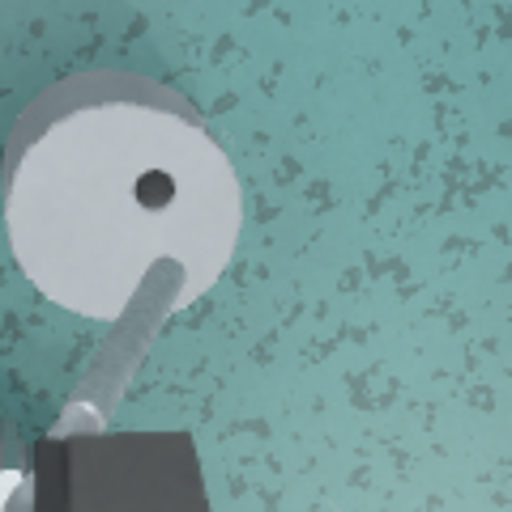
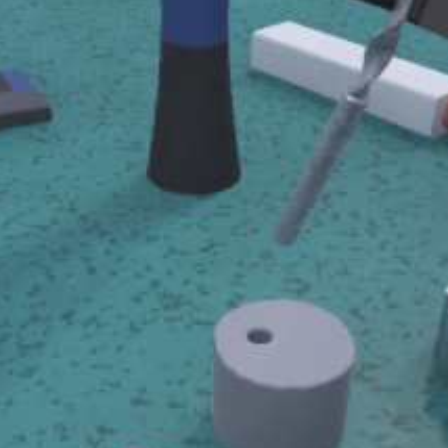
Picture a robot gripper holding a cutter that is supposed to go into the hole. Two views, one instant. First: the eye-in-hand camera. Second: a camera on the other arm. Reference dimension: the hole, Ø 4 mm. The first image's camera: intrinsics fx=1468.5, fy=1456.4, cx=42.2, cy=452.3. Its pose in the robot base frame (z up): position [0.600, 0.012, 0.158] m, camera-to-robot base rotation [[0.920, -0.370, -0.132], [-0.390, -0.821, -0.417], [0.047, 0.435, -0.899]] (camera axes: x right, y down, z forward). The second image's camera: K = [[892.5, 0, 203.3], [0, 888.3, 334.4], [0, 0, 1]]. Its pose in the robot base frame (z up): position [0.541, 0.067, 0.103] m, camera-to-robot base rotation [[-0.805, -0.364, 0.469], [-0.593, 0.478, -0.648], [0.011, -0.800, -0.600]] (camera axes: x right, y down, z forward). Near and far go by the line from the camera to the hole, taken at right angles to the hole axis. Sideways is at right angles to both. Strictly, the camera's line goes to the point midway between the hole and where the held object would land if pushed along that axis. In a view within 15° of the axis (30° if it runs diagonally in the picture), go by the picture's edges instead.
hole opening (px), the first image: [154, 190]
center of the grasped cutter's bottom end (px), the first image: [168, 272]
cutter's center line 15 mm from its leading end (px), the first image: [123, 349]
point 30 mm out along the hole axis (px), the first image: [198, 292]
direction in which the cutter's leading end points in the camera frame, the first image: [0.30, -0.51, 0.80]
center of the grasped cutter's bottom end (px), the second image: [282, 239]
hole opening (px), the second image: [259, 335]
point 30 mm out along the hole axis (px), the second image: [270, 165]
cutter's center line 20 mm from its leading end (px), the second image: [335, 137]
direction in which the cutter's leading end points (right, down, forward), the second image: [-0.28, 0.60, 0.75]
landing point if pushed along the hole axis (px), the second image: [275, 333]
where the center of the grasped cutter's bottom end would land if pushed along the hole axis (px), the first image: [146, 215]
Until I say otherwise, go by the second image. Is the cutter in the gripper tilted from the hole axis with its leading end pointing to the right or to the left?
left
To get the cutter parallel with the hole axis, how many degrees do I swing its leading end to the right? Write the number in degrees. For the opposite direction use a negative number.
17.0
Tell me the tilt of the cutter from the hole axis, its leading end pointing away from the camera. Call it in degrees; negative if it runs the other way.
13.1
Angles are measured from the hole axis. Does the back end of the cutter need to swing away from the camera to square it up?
Yes
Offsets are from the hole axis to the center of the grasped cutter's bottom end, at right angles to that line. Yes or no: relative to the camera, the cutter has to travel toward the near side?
Yes
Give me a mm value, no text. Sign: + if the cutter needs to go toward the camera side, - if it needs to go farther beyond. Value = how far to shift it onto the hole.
0.9
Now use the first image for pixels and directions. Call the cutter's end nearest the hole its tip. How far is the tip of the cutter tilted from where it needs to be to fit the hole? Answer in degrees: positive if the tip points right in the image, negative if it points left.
+21.3°
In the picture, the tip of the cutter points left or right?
right
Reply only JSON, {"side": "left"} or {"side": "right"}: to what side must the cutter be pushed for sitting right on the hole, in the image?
{"side": "right"}
